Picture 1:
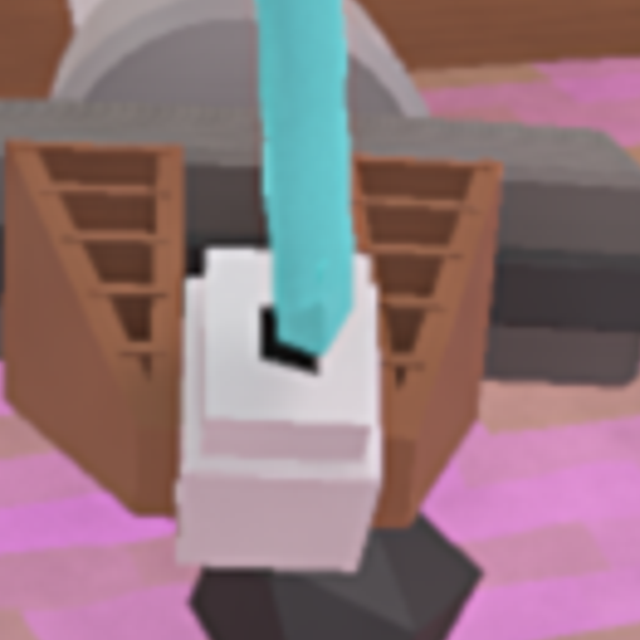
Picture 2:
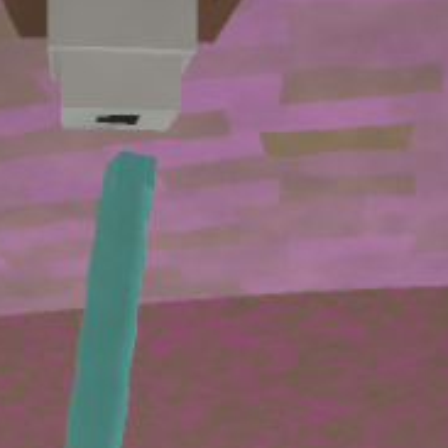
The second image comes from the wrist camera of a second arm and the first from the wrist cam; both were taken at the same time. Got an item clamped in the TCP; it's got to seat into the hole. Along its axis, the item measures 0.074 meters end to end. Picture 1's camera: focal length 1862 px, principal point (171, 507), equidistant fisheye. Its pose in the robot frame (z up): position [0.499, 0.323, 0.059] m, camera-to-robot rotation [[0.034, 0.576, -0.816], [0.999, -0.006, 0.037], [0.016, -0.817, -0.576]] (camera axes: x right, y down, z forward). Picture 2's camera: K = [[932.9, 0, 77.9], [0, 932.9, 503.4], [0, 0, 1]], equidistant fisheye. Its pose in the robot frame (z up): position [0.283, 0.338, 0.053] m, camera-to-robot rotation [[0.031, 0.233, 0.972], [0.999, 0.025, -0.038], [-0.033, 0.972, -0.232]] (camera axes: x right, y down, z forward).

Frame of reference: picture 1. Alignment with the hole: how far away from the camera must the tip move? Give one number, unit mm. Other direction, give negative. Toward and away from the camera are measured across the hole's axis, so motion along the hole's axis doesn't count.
2.2

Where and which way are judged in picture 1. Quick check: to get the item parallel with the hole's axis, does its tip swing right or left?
Left

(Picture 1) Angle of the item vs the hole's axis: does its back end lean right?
No

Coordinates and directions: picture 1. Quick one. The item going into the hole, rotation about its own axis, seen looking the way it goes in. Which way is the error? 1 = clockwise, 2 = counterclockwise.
1

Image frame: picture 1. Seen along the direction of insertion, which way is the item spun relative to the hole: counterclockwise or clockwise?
It's spun clockwise.

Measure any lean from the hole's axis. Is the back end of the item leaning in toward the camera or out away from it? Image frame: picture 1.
away

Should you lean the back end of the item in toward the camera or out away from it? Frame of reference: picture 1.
toward
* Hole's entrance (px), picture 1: (288, 334)
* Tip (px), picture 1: (314, 328)
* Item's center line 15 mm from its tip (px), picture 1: (307, 158)
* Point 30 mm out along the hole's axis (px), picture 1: (326, 93)
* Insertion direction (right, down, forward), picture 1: [-0.03, 0.45, 0.89]
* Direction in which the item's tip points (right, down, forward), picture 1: [0.08, 0.75, 0.65]
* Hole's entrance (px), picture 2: (117, 119)
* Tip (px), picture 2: (128, 162)
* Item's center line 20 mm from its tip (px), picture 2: (109, 316)
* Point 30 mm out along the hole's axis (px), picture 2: (112, 371)
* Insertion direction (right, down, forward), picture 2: [0.01, -0.97, -0.25]
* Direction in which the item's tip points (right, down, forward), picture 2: [0.13, -0.98, 0.13]
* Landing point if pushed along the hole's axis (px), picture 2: (129, 123)
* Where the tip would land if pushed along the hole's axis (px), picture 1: (308, 361)

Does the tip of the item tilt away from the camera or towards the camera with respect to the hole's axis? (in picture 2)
Away

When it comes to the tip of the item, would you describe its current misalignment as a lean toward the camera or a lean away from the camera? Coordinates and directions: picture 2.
Away
